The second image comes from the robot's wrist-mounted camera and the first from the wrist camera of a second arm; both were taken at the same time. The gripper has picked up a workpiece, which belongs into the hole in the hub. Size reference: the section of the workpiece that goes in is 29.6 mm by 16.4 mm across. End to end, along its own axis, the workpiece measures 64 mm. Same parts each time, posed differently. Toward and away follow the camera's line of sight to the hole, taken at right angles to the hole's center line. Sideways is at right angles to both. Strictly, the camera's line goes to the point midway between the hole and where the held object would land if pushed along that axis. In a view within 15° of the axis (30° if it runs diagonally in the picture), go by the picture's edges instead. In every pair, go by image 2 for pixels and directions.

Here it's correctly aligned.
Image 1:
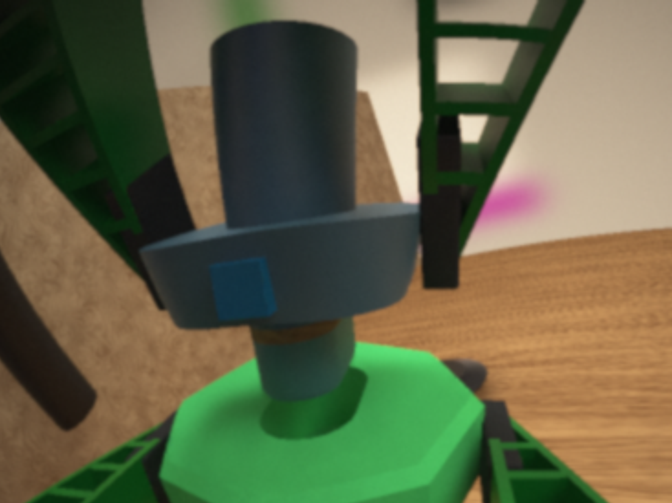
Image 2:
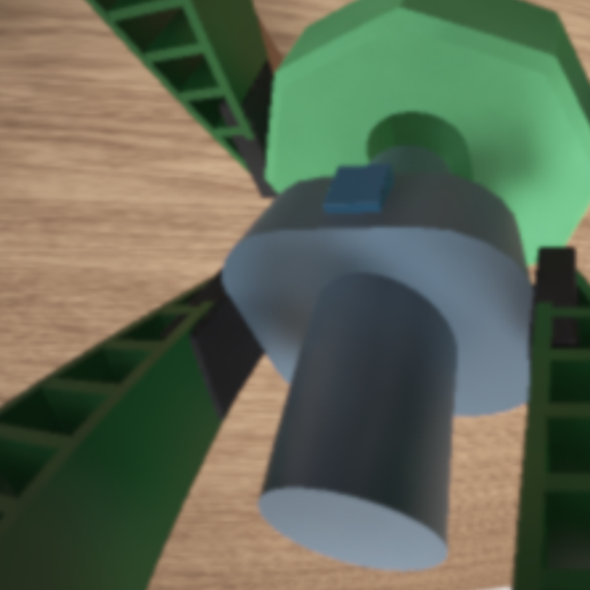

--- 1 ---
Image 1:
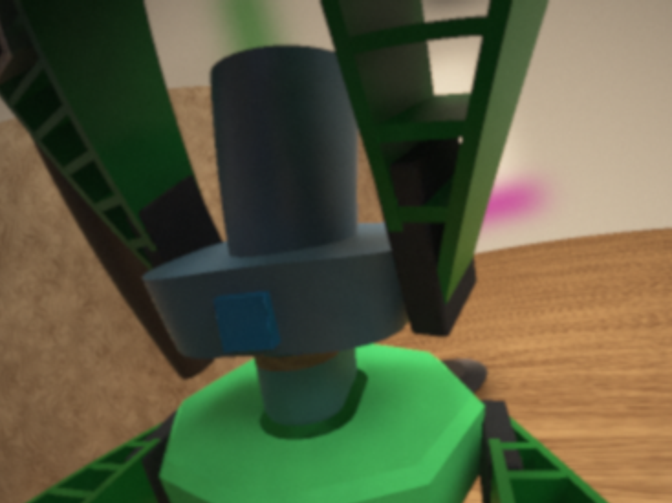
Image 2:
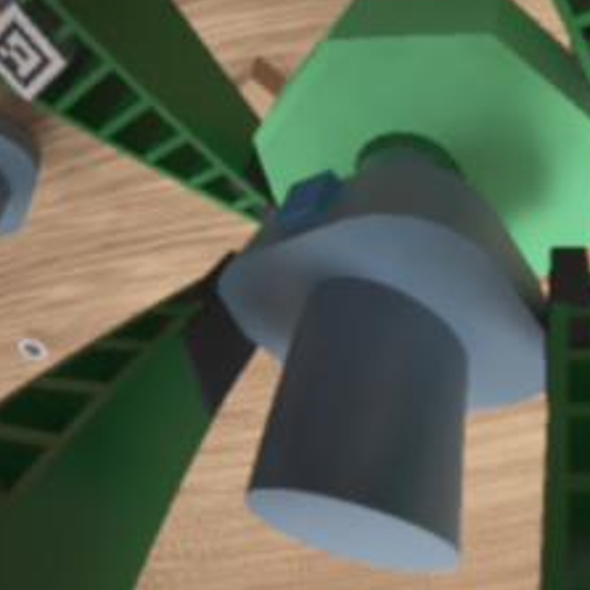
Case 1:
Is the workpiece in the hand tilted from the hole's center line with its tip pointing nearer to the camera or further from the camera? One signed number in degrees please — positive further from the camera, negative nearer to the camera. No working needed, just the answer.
0
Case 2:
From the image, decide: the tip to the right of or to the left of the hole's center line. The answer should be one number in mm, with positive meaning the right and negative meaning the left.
-0.5
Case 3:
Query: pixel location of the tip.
(420, 202)
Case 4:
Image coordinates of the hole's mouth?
(424, 198)

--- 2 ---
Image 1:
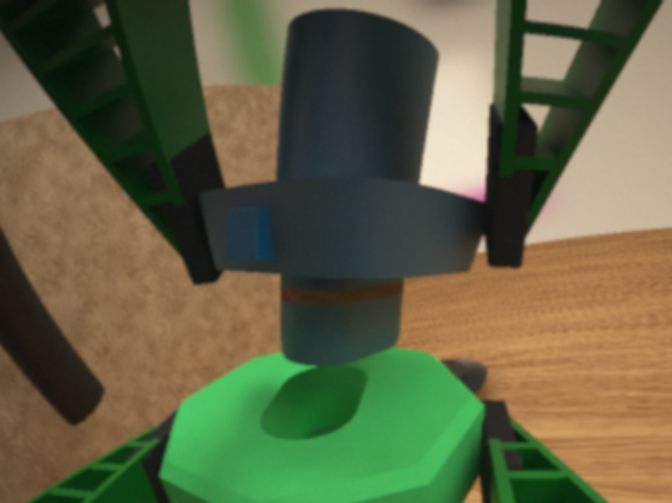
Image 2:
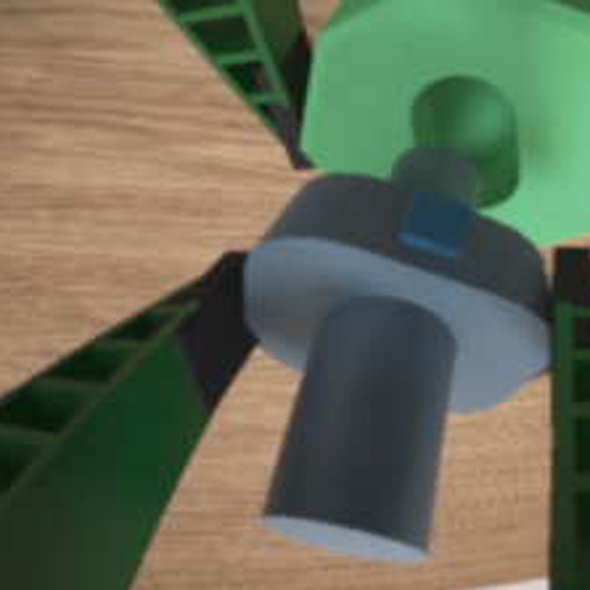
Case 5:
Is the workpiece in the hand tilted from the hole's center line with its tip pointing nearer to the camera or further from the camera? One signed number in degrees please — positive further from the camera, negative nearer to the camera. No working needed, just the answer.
-8
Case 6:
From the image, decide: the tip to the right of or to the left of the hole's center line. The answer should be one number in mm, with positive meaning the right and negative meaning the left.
-5.4
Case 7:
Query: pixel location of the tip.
(427, 194)
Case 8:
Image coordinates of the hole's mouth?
(466, 148)
